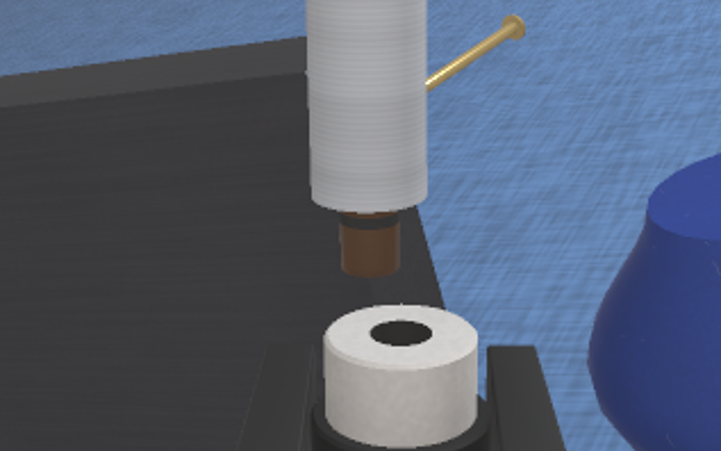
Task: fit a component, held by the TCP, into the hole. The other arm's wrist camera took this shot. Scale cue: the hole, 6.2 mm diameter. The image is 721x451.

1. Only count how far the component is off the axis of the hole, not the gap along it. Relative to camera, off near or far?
Far
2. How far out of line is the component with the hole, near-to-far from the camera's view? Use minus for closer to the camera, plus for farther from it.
+2.2 mm
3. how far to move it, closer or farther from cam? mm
closer, 2.2 mm
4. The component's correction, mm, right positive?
3.0 mm
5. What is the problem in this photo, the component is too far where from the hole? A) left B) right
A
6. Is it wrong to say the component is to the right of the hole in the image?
Yes
